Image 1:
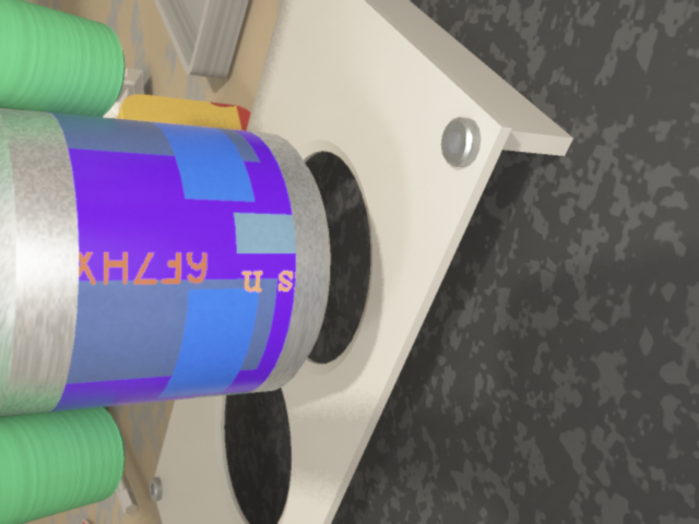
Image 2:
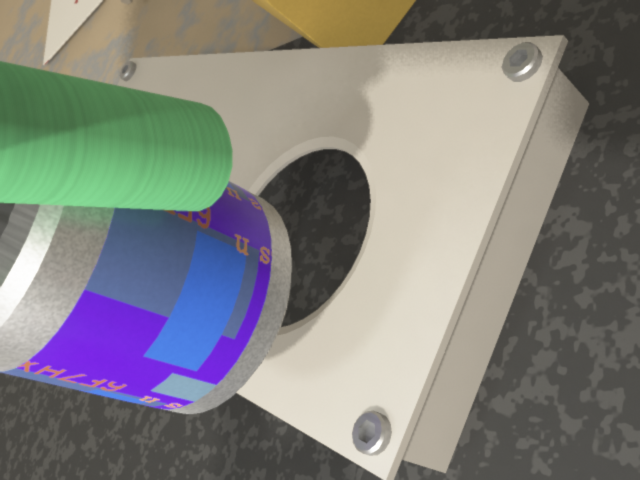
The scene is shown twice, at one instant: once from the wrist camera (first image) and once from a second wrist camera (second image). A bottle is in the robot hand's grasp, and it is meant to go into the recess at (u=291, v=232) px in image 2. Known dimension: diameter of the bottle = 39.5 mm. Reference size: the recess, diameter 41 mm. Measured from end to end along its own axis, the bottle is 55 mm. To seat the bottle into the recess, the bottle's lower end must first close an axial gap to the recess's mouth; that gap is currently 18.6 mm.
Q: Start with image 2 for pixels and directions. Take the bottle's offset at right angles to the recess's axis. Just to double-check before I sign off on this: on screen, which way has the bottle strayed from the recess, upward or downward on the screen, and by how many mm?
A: Downward, 18.0 mm

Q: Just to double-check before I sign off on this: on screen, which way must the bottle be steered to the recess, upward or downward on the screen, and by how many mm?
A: Upward, 18.0 mm

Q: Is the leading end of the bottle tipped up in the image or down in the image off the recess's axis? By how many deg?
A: up, 2 deg

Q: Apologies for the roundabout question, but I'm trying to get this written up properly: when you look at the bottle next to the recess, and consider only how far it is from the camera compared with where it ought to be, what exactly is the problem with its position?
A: It's too close to the camera

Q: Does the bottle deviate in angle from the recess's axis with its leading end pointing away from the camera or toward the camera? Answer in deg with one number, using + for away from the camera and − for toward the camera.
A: 1

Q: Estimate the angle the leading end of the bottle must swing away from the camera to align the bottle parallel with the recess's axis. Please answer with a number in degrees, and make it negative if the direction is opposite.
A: -1
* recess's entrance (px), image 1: (312, 257)
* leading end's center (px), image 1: (272, 261)
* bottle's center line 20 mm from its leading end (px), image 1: (146, 261)
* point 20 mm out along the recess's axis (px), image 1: (212, 256)
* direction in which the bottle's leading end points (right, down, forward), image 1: [0.85, 0.00, 0.53]
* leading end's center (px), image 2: (219, 302)
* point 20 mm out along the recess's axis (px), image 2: (218, 192)
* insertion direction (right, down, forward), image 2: [0.67, 0.38, 0.64]
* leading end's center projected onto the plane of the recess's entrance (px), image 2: (292, 333)
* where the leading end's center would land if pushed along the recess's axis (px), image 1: (374, 263)
